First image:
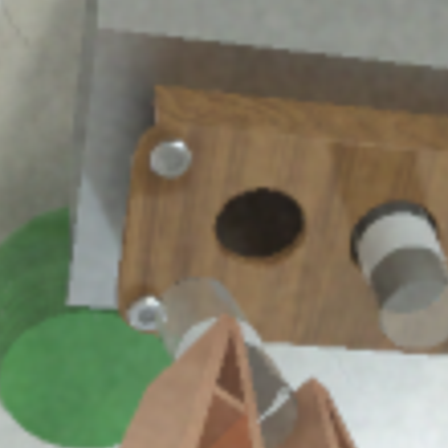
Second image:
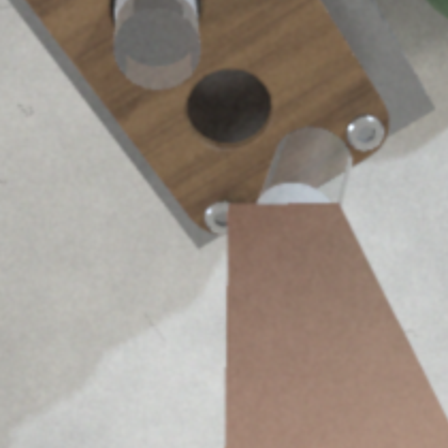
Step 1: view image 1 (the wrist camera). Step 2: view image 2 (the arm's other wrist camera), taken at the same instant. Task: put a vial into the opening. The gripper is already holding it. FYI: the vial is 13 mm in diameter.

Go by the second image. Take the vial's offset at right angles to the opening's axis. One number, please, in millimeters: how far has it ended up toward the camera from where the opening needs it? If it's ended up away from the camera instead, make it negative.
-6.8 mm
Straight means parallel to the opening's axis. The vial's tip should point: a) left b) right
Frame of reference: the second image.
a
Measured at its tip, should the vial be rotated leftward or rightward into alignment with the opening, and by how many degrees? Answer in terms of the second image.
Leftward, 16°
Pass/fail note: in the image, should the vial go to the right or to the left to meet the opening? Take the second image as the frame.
To the left
